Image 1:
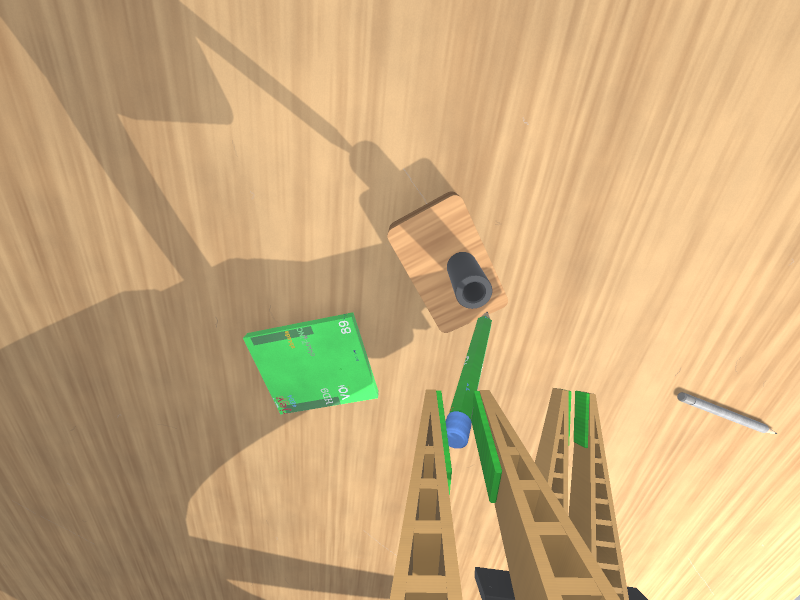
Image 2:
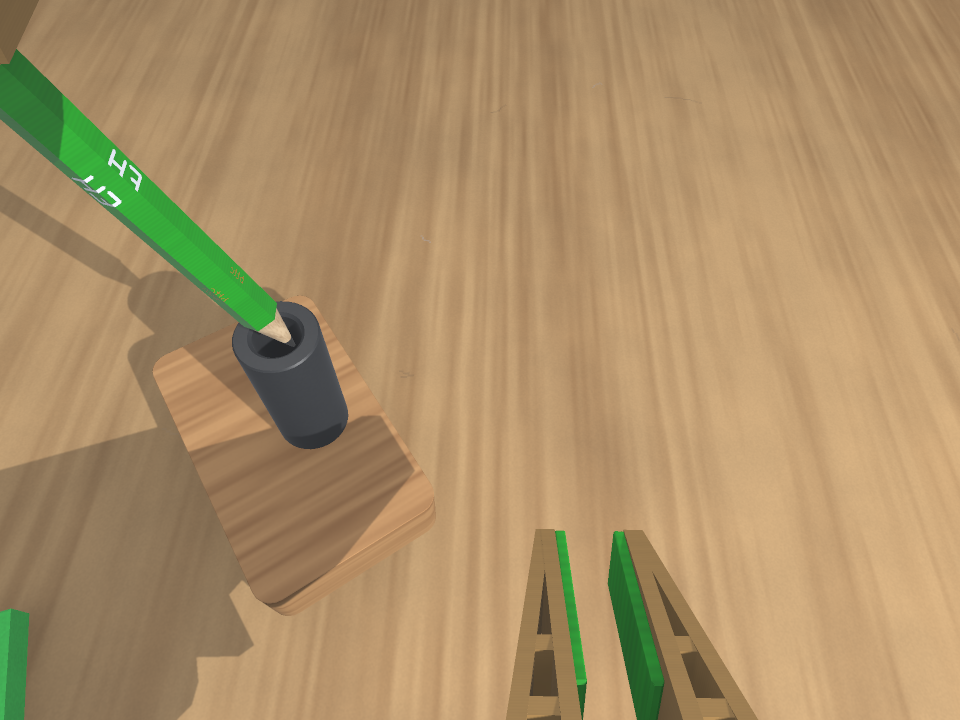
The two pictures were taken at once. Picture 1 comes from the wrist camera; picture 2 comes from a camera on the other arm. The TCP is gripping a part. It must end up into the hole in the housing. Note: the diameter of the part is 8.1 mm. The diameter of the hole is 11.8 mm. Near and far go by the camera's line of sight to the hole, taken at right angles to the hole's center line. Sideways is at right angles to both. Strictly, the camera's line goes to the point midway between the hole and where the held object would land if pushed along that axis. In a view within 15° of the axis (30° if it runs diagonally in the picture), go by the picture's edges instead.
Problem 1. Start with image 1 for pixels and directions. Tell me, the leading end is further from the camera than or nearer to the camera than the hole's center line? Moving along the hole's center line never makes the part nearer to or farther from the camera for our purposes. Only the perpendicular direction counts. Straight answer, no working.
Further
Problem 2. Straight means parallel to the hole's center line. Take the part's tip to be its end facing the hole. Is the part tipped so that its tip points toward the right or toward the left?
Its tip points toward the right.
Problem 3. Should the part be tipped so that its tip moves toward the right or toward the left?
Its tip should move toward the left.
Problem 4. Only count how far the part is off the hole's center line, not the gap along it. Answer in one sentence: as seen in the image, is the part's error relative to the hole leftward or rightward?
Its error is rightward.
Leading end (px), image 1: [487, 312]
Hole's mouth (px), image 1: [473, 292]
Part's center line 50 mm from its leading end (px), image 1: [473, 363]
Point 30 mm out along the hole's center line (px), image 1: [485, 317]
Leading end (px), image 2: [293, 345]
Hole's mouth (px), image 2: [275, 334]
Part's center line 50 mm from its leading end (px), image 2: [118, 185]
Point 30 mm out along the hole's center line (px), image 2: [237, 250]
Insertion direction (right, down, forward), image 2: [-0.05, 0.51, 0.86]
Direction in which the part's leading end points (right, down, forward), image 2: [0.27, 0.47, 0.84]
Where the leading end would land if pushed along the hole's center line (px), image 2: [301, 363]
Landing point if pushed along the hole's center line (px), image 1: [484, 306]
